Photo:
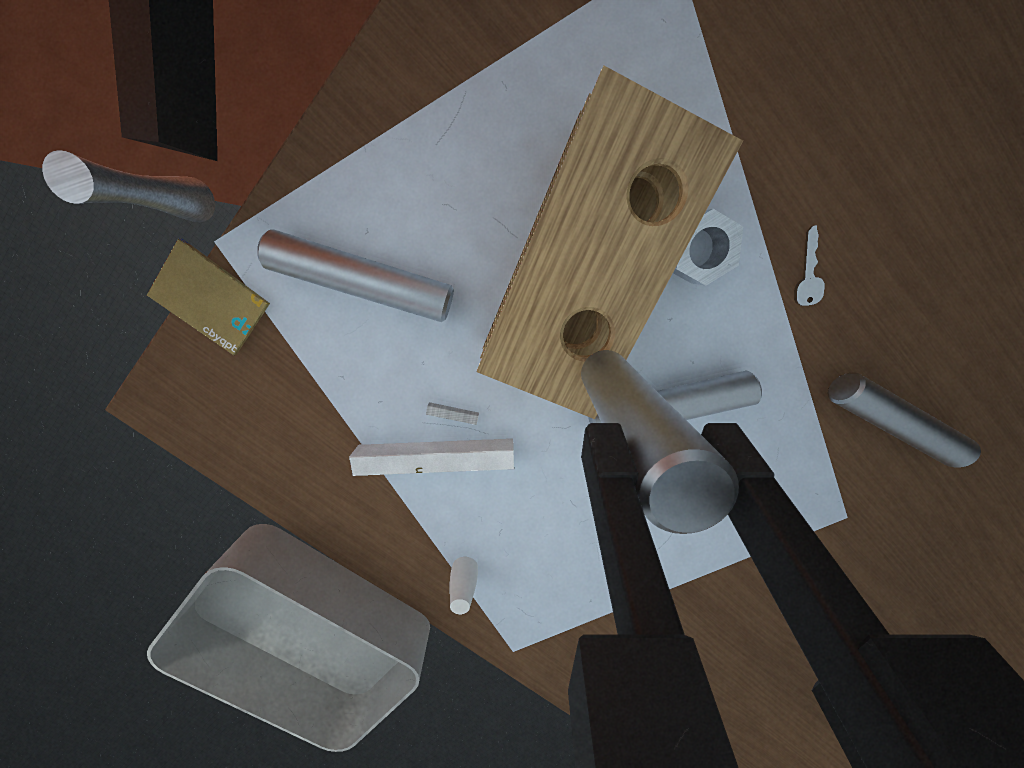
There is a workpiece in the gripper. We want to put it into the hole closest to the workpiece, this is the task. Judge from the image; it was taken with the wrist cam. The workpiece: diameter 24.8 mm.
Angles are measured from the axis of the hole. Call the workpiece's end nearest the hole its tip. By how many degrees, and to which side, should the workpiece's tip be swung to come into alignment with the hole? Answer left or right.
2.9 degrees, left

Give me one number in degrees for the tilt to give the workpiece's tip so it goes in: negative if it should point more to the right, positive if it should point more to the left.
+2.9°

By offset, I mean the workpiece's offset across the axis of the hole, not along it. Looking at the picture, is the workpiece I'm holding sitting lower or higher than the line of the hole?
lower

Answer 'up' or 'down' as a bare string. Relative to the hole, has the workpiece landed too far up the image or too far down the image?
down

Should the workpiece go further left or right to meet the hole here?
left

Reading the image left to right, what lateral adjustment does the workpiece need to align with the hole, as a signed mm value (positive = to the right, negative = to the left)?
-8.1 mm
